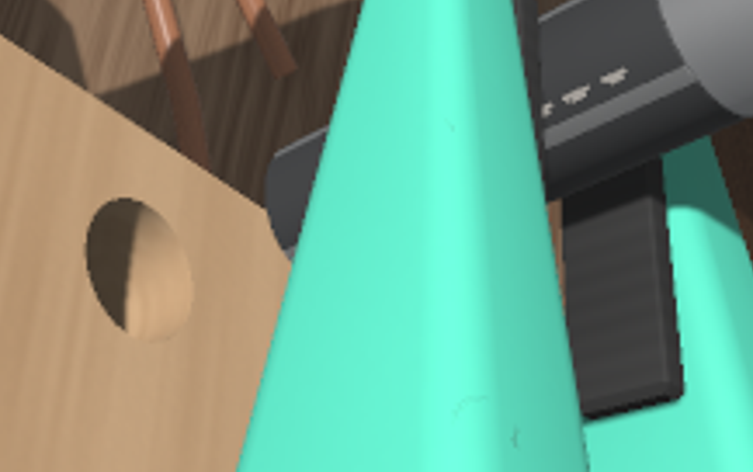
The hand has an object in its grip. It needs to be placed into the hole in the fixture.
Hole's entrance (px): [140, 268]
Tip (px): [315, 217]
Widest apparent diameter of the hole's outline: 150 px
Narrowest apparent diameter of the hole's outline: 98 px
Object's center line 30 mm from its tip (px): [672, 49]
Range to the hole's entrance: 12.8 cm
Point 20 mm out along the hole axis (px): [333, 176]
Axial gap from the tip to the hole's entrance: 18.3 mm
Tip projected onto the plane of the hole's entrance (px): [137, 300]
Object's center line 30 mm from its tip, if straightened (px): [683, 46]

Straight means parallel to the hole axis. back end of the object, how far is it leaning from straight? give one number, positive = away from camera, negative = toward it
-3°

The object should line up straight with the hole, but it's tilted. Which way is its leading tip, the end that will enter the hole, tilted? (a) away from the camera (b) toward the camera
a

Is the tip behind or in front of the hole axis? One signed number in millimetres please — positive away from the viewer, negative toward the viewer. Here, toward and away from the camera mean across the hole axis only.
-1.7
